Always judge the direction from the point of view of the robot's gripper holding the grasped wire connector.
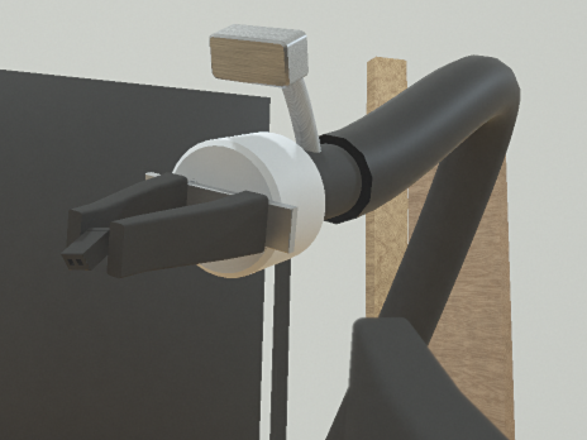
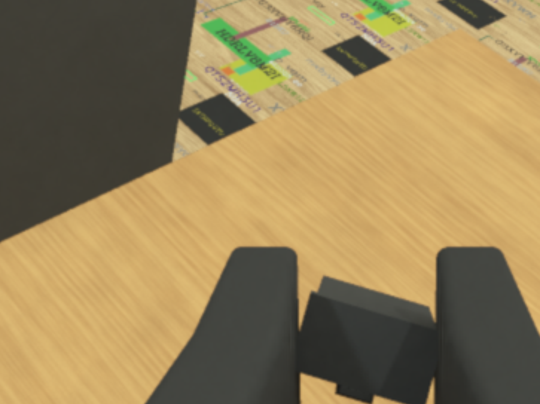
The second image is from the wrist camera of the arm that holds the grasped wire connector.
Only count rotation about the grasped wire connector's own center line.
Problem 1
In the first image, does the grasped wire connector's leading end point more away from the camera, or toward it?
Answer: Toward
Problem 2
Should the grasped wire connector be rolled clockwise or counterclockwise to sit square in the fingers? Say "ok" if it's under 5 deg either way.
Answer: Counterclockwise
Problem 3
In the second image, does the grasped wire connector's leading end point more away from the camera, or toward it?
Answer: Away
